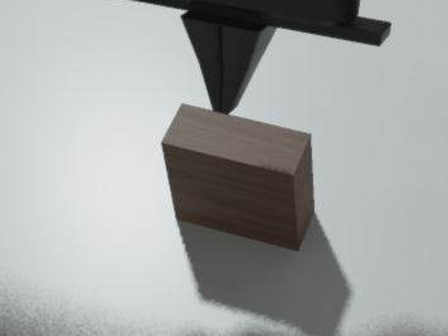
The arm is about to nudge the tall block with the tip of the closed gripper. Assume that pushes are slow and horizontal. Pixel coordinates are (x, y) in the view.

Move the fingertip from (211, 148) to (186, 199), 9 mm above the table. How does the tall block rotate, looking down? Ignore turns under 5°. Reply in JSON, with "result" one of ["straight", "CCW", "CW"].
{"result": "CCW"}
